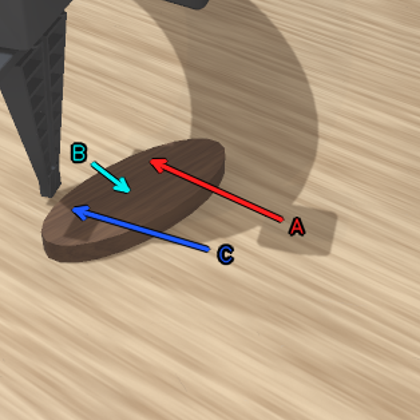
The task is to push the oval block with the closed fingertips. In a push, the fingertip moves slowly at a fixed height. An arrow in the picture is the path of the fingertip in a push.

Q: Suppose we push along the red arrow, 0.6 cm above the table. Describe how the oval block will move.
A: It slides, and turns counterclockwise by about 35° (seen from above).
